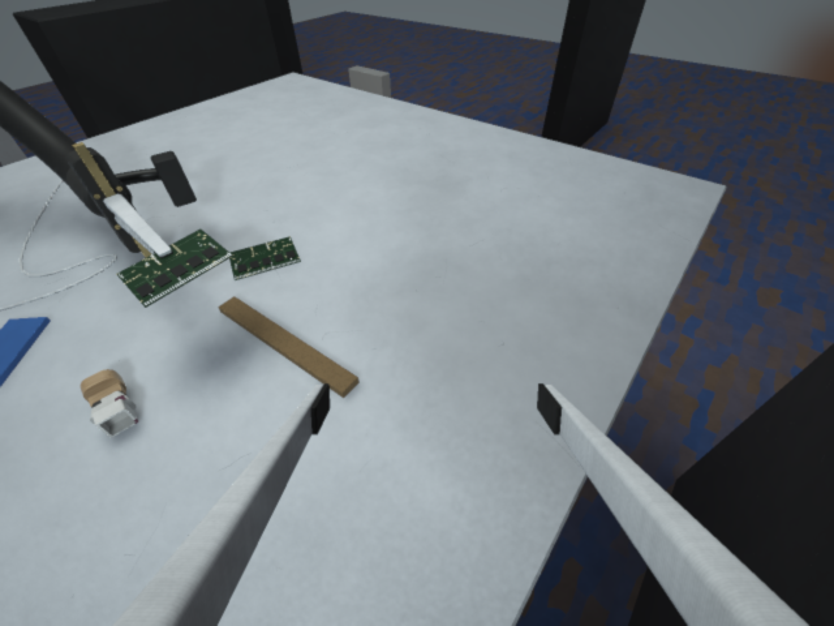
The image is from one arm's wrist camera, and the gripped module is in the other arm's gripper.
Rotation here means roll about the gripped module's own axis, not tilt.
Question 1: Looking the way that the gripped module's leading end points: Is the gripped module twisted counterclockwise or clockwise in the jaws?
clockwise

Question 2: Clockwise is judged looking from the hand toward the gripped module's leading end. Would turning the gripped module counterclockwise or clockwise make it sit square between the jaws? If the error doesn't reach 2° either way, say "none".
counterclockwise

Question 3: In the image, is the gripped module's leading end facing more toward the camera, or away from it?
toward
